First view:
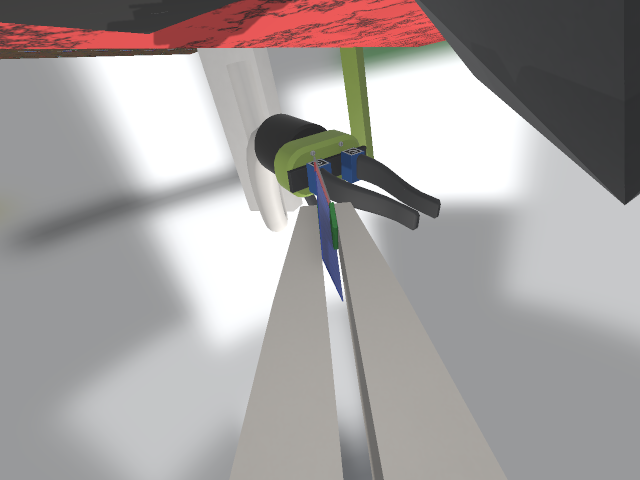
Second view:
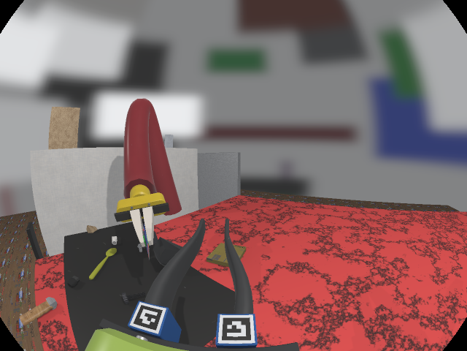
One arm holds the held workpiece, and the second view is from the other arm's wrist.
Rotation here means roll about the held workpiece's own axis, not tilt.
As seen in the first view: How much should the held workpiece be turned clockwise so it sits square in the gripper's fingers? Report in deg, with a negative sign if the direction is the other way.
13
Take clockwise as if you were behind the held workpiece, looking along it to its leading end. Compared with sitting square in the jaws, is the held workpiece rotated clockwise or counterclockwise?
Counterclockwise
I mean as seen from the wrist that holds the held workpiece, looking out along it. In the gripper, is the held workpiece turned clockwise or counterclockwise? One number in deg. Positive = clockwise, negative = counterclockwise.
-13
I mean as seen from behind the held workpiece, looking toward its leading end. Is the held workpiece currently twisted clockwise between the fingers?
No
